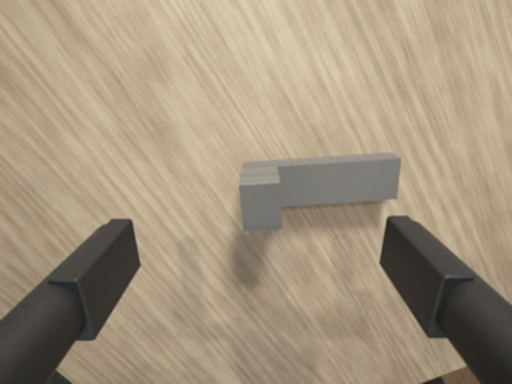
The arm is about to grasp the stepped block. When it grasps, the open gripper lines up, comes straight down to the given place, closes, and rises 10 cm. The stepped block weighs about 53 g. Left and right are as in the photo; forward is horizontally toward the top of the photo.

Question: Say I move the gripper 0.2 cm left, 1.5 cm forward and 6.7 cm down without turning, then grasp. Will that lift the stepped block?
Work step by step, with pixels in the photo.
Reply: Open fingertips: [173, 160] and [336, 158]
Their height above the table: 2.2 cm
Way in: clear.
The fingers overlap it by 2.3 cm from their tips.
Width at the pads: 2.1 cm
Once gripped, the pads press on it head-on.
Weight: about 53 g
Center of mass: [302, 184], 2.9 cm horizontally from the middle of where it's gripped
The pads can hold that.
Answer: Yes.

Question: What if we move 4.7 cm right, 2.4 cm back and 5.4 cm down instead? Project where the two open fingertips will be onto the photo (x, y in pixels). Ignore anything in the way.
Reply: [257, 230] and [418, 228]

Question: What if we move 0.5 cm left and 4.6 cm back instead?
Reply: [140, 331] and [353, 329]

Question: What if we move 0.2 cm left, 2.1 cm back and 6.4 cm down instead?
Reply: [179, 218] and [332, 216]

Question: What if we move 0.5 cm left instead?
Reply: [125, 243] and [370, 240]
